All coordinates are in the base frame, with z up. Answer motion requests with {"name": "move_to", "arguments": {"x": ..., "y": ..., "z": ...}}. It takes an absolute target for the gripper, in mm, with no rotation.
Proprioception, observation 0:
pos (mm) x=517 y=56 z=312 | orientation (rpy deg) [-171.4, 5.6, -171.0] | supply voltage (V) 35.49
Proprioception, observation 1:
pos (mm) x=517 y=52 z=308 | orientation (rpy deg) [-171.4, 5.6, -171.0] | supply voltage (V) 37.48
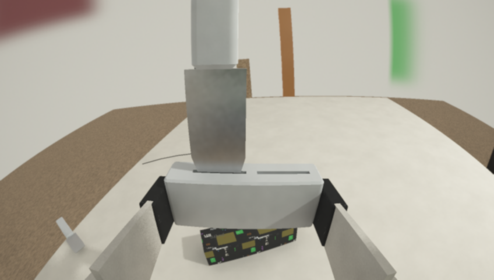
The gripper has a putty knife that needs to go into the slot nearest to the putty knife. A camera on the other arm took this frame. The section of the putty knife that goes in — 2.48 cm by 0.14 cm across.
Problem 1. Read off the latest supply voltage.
37.48 V
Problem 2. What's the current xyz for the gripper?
x=517 y=52 z=308
